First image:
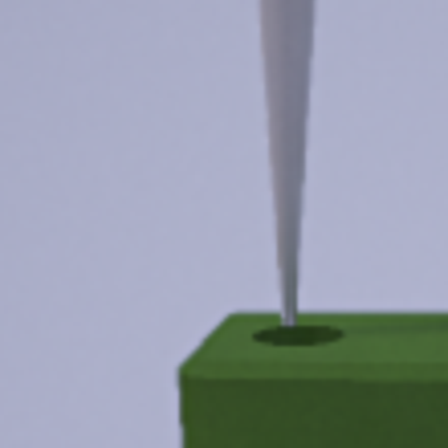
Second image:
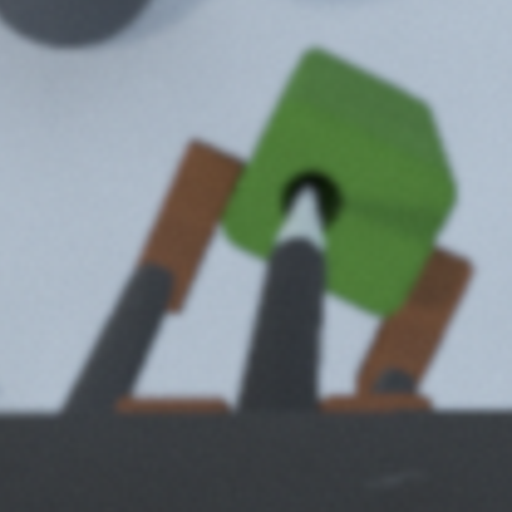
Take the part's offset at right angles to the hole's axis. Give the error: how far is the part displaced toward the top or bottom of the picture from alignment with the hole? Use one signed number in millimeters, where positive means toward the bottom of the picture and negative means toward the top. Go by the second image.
-1.2 mm
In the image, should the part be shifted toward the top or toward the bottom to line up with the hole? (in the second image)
Toward the bottom
